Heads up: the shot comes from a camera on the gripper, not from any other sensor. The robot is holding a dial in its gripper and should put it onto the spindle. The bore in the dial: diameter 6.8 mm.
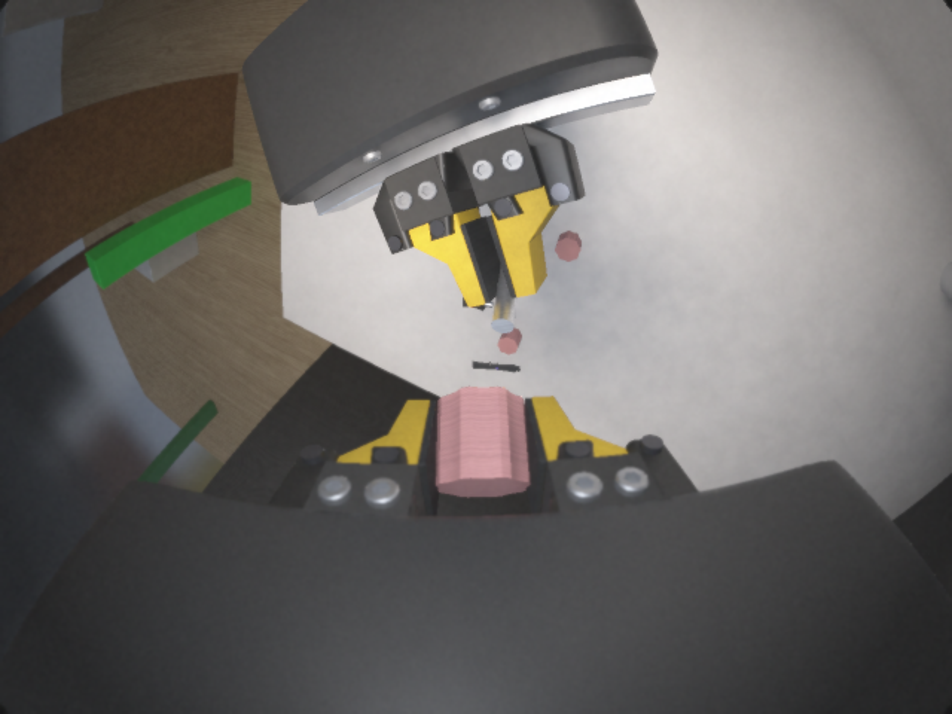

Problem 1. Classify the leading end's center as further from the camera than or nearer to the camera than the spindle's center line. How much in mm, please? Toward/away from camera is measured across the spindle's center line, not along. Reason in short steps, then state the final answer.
Leading end at (480, 405), spindle at (502, 326)
Gap along the axis ≈ 23.8 mm
Pushed straight on, it lands at (493, 330)
Its miss has a component of 5.4 px further from the camera
Scale that way ≈ 2.12 px/mm
Offset = 5.4 / 2.12 = 2.5 mm
Final answer: 2.5 mm further
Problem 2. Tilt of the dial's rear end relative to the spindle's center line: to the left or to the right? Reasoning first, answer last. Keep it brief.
Leading end at (480, 405)
20 mm back along its center line: (483, 483)
If it were straight, that would be at (467, 482)
The difference has a component of 15.1 px to the right
At about 4.34 px/mm, that's 15.1 / 4.34 = 3.5 mm
Its rear end leans asin(3.5 / 20) = 10° that way, so its leading end points to the left
Final answer: right
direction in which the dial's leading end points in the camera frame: [-0.02, -0.84, 0.54]
